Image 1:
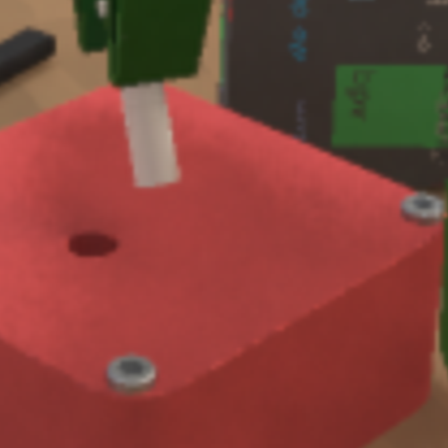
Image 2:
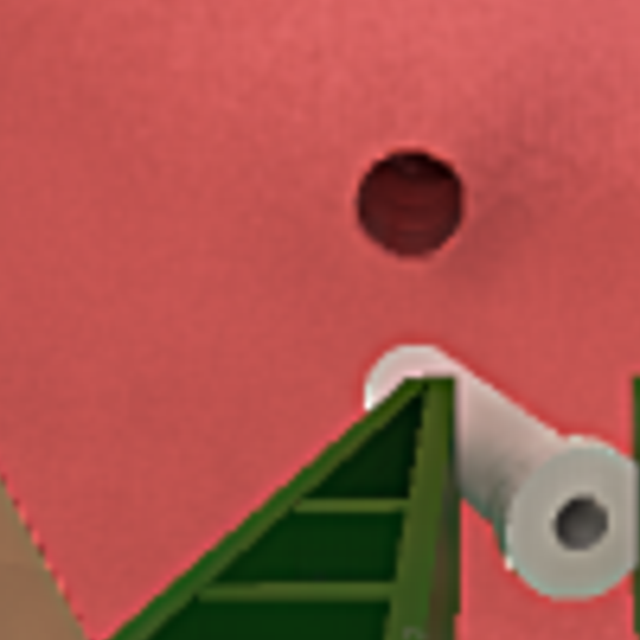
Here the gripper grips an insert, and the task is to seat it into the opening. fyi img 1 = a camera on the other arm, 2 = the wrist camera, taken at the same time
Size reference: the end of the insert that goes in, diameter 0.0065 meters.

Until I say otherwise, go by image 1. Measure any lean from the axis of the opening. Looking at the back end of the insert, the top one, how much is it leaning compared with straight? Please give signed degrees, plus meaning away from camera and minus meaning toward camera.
+20°
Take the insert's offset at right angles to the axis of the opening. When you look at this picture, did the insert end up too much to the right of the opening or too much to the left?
right
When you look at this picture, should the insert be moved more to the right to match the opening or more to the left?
left
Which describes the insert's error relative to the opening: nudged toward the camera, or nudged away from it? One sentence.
It's nudged away from the camera.
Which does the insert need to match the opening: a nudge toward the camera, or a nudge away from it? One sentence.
It needs a nudge toward the camera.
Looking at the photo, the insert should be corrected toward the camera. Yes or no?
Yes
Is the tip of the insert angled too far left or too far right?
Too far right
